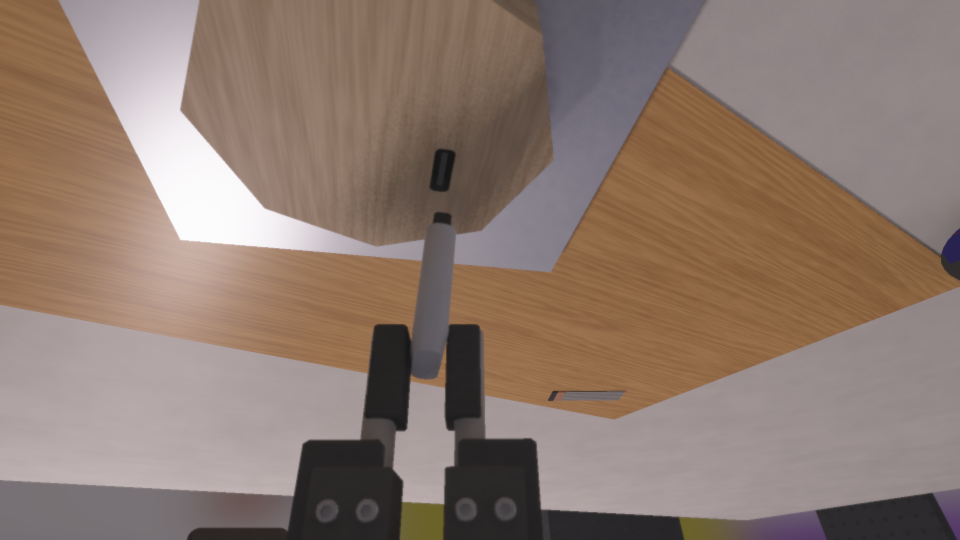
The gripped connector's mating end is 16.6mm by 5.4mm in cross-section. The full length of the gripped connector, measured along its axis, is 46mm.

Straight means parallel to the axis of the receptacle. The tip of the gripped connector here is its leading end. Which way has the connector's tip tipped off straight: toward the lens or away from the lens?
Away from the lens, by 2°.
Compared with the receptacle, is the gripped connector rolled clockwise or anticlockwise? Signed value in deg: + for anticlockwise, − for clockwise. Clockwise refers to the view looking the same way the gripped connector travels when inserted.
2
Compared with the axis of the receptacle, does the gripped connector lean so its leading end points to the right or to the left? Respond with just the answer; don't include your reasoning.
Right
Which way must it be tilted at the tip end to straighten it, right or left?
left
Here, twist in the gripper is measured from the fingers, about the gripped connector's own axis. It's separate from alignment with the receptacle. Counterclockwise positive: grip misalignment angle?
-8°
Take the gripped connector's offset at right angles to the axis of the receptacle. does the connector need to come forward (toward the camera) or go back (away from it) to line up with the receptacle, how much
forward, 14.4 mm
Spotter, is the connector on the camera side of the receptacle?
No
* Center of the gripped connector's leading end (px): (440, 230)
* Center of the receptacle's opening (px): (442, 171)
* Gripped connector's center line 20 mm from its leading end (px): (434, 282)
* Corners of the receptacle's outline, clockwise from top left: (435, 147), (456, 150), (448, 192), (428, 190)
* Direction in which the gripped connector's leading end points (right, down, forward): [0.03, -0.80, 0.60]
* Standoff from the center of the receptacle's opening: 10.7 mm
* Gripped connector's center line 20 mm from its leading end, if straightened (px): (439, 284)
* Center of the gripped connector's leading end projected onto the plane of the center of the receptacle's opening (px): (441, 204)
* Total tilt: 4°
